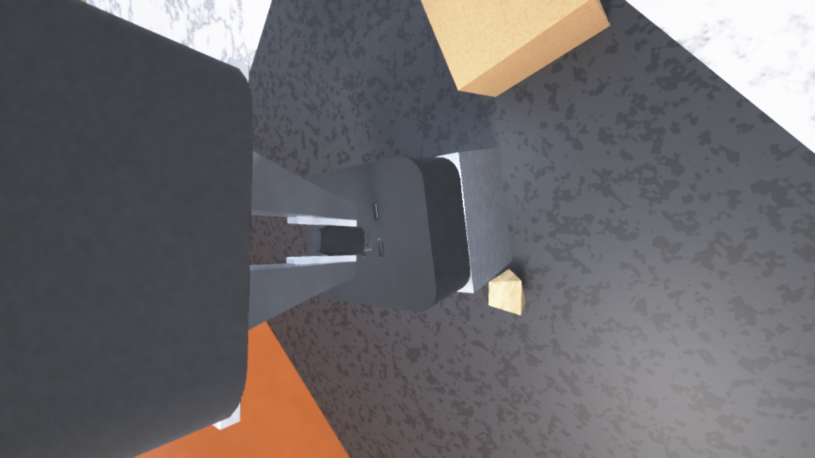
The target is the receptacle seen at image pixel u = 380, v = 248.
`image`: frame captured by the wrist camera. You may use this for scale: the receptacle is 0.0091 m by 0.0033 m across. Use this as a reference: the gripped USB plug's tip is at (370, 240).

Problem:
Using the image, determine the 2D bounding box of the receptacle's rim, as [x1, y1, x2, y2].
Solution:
[377, 238, 384, 258]
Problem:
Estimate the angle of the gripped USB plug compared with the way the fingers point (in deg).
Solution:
0°
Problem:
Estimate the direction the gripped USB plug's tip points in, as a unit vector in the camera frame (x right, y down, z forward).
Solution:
[0.57, 0.03, 0.82]
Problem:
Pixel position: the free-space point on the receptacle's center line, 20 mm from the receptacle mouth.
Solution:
(348, 258)
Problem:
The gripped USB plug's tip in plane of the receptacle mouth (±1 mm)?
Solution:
no
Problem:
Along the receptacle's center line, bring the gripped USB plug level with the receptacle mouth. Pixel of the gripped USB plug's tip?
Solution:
(382, 237)
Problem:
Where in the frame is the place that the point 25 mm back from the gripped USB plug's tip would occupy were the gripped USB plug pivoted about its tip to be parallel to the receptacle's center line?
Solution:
(324, 253)
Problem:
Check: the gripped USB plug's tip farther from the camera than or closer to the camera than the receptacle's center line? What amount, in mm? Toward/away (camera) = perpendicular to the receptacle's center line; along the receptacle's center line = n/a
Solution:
closer, 2.9 mm
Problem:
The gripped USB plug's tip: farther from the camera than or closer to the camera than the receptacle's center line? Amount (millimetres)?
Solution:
closer, 2.9 mm
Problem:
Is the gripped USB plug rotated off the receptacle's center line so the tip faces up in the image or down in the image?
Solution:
down
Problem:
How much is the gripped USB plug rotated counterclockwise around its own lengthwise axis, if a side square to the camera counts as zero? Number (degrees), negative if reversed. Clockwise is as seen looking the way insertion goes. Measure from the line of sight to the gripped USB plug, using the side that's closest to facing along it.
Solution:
0
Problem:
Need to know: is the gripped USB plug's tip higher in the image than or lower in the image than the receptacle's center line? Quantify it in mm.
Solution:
higher, 4.4 mm
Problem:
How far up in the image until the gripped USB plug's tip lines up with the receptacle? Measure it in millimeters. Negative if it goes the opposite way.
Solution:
-4.4
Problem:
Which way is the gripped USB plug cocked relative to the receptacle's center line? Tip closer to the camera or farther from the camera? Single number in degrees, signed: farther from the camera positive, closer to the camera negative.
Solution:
5
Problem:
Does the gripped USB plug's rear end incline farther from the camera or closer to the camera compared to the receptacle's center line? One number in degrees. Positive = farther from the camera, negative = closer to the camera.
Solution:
-5
